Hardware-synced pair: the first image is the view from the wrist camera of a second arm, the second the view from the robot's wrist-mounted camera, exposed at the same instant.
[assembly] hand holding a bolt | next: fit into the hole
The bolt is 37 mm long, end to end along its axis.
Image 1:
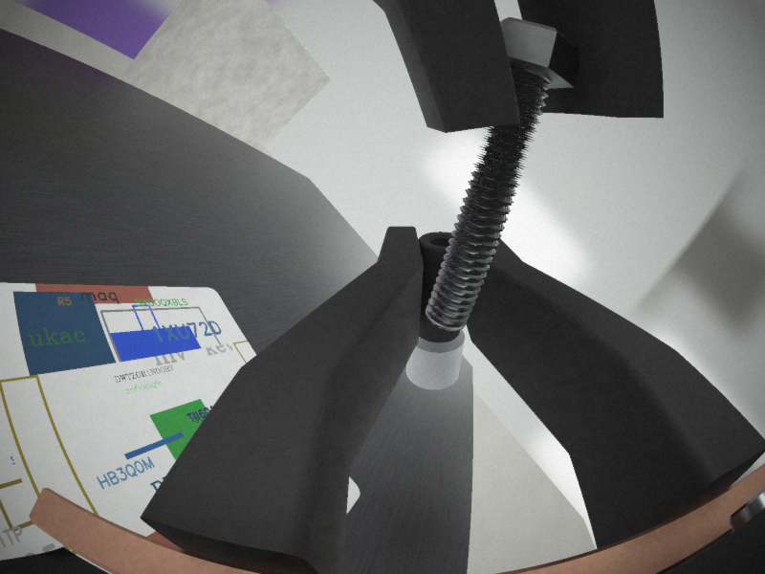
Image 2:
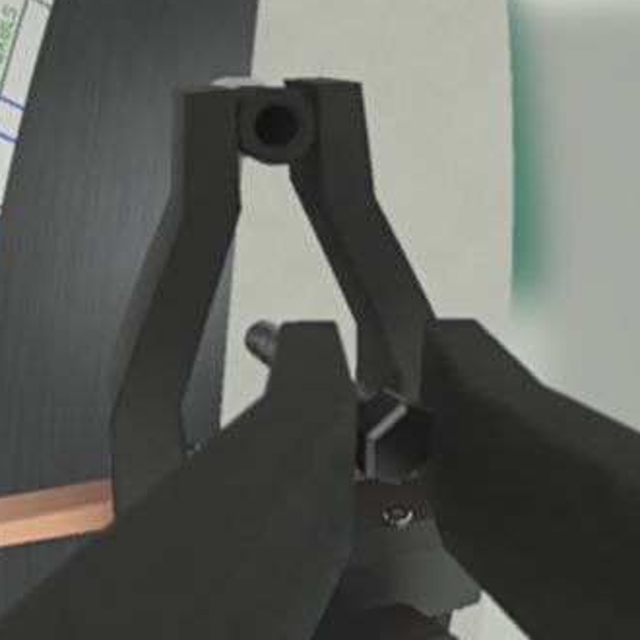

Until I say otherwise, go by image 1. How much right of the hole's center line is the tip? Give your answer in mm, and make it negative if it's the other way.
+1.2

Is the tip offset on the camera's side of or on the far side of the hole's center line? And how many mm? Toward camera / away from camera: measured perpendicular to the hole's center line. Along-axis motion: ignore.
32.1 mm to the camera's side

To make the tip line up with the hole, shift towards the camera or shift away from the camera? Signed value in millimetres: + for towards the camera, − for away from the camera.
-32.1

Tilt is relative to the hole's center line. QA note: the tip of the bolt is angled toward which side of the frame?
Left

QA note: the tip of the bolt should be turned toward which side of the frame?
Right
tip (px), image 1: (445, 318)
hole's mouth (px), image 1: (444, 240)
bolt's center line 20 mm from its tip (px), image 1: (496, 174)
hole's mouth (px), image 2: (277, 126)
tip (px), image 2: (260, 337)
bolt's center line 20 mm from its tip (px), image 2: (327, 387)
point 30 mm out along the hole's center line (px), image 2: (347, 146)
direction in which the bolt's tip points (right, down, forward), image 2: [-0.44, -0.45, 0.77]
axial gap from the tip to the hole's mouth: 0.8 mm
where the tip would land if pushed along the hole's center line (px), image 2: (259, 335)
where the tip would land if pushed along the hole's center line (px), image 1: (444, 323)

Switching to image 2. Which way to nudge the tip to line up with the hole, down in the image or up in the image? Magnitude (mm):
32.0 mm up

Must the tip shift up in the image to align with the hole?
yes

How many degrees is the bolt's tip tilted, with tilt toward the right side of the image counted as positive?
-13°

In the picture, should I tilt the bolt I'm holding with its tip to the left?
No
